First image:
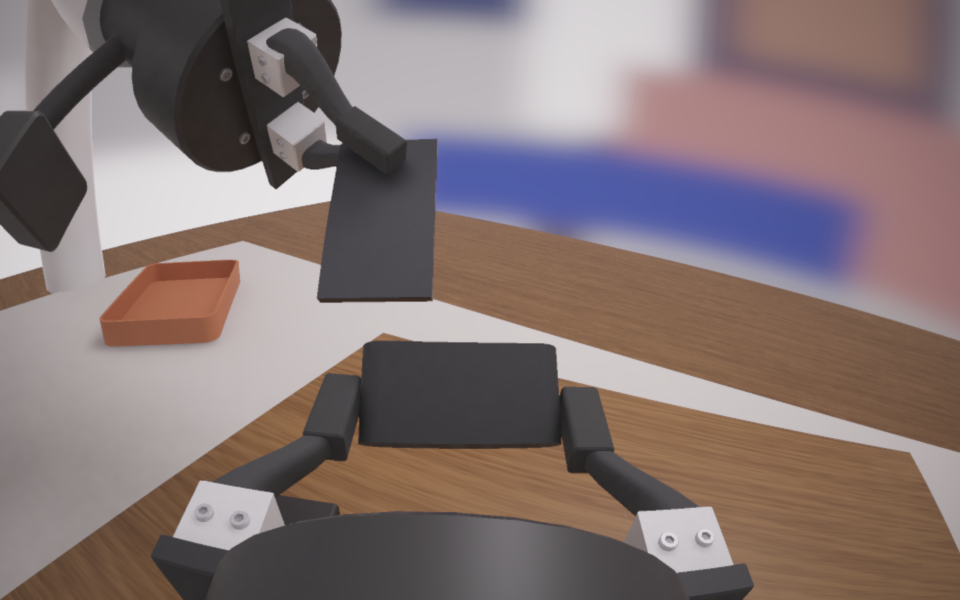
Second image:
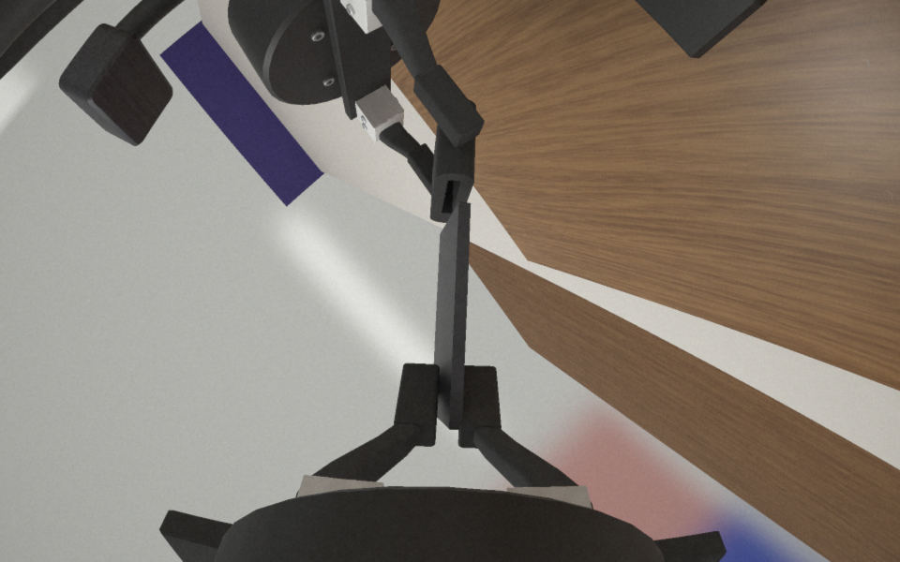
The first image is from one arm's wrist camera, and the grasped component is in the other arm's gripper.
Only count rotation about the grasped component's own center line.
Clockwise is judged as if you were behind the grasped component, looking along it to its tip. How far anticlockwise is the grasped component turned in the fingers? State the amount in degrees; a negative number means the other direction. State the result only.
-10

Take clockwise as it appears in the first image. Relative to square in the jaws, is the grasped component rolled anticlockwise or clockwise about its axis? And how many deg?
10 degrees anticlockwise
